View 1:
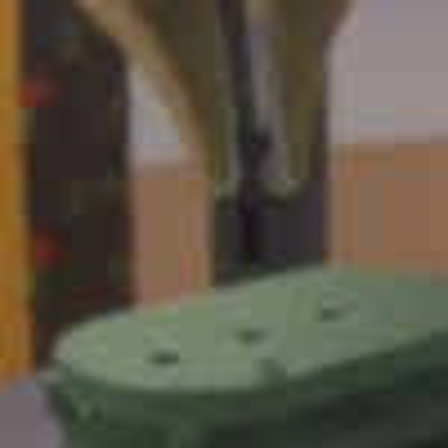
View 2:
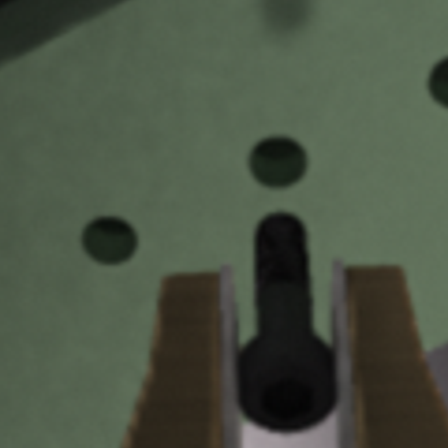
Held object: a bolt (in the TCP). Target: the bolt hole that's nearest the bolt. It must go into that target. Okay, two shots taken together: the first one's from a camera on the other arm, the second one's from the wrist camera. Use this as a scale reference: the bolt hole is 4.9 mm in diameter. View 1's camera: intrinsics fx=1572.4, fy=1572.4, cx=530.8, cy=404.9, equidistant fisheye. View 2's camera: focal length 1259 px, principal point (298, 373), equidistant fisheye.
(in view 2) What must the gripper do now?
It's lined up and straight, so slide it straight in.

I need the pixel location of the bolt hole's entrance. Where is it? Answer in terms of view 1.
(251, 336)

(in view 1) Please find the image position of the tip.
(250, 263)

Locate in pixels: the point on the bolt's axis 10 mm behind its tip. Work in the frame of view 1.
(249, 196)

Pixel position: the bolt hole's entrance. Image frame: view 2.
(278, 162)

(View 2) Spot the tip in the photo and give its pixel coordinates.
(280, 233)

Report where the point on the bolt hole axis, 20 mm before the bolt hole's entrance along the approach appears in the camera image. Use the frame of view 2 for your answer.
(283, 303)

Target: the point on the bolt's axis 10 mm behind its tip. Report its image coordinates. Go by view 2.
(283, 311)

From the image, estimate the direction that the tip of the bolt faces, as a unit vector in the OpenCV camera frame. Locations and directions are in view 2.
[-0.03, -0.61, 0.79]

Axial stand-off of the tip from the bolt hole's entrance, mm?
11.0 mm

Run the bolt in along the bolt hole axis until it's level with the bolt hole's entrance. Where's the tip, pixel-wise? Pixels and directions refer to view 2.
(277, 162)

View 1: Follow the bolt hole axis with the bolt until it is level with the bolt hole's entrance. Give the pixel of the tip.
(251, 336)

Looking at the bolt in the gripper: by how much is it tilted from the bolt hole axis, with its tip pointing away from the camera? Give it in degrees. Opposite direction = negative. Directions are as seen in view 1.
0.0
